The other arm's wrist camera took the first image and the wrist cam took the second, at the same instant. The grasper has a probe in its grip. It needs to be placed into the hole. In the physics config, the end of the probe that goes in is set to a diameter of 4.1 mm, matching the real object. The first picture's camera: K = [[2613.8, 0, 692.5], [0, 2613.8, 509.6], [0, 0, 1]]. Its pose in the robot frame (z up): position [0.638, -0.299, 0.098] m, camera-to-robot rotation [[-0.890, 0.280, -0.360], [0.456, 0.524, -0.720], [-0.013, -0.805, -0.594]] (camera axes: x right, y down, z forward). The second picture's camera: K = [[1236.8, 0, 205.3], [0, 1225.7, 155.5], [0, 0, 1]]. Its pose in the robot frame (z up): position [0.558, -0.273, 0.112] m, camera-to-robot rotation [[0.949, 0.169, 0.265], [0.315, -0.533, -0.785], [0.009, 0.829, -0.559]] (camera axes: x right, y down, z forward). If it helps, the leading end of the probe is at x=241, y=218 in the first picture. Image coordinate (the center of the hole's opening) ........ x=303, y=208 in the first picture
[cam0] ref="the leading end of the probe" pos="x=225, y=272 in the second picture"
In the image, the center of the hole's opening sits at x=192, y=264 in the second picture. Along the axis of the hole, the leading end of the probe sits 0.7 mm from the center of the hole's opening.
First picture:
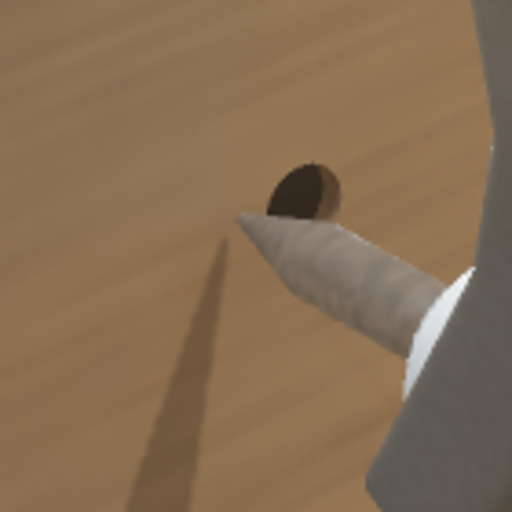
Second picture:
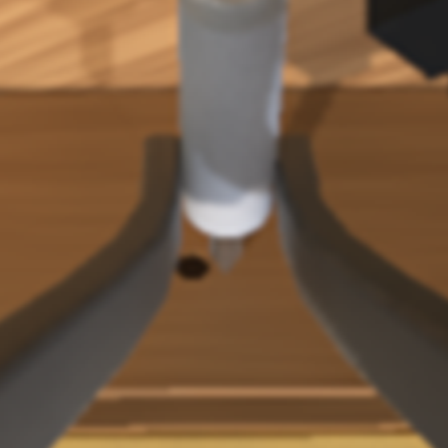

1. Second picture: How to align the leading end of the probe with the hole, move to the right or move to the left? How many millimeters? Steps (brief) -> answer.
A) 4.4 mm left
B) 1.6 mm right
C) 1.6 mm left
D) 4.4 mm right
Tip at x=225, y=272, hole at x=192, y=264
Gap along the axis ≈ 0.7 mm
Pushed straight in, it lands at x=225, y=274
Its miss has a component of 32.6 px to the right
Scale that way ≈ 7.41 px/mm
Offset = 32.6 / 7.41 = 4.4 mm
Answer: A
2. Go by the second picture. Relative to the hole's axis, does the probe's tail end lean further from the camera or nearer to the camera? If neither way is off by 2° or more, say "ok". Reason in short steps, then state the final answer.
Tip at x=225, y=272
50 mm back along its center line: x=231, y=35
If it were straight, that would be at x=231, y=35
The difference has a component of 0.0 px further from the camera
At about 7.63 px/mm, that's 0.0 / 7.63 = 0.0 mm
Its tail end leans asin(0.0 / 50) = 0° that way
Answer: ok
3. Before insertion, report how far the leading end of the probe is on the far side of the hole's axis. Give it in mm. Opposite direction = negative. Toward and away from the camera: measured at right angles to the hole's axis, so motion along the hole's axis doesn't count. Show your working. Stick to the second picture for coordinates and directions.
The second picture: tip at x=225, y=272, hole at x=192, y=264
The first picture: tip at x=241, y=218, hole at x=303, y=208
Let g be the gap along the axis, d the offset away from the second picture's camera, and s the offset to the right in the second picture
s ≈ 4.4 mm
In the second picture it looks -1.1 mm out along the axis: 0.48 g + 0.87 d - 0.02 s = -1.1
In the first picture it looks -2.5 mm out along the axis: 0.7 g + 0.49 d - 0.52 s = -2.5
Solving: g = 0.8 mm, d = -1.6 mm
Answer: -1.6
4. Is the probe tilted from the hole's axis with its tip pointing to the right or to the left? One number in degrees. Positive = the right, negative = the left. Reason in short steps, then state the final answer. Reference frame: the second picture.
Tip at x=225, y=272
50 mm back along its center line: x=231, y=35
If it were straight, that would be at x=231, y=35
The difference has a component of 0.0 px to the left
At about 9.95 px/mm, that's 0.0 / 9.95 = 0.0 mm
Its tail end leans asin(0.0 / 50) = 0° that way
Answer: 0
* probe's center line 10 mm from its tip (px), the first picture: x=369, y=290
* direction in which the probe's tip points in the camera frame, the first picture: [-0.71, -0.41, 0.57]
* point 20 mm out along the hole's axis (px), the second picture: x=191, y=185
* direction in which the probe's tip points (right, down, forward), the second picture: [0.00, 0.56, 0.83]
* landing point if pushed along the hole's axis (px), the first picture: x=232, y=213
